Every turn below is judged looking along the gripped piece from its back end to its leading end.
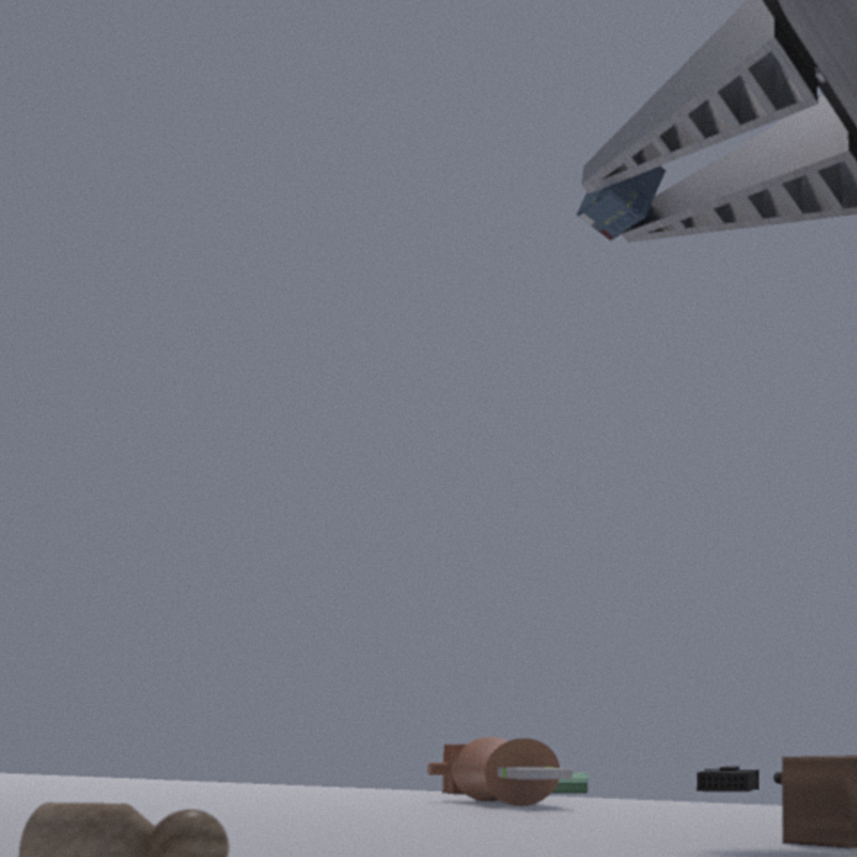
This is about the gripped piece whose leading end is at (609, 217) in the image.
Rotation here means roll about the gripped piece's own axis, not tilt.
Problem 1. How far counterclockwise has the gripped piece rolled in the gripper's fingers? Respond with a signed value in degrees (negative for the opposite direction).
-19
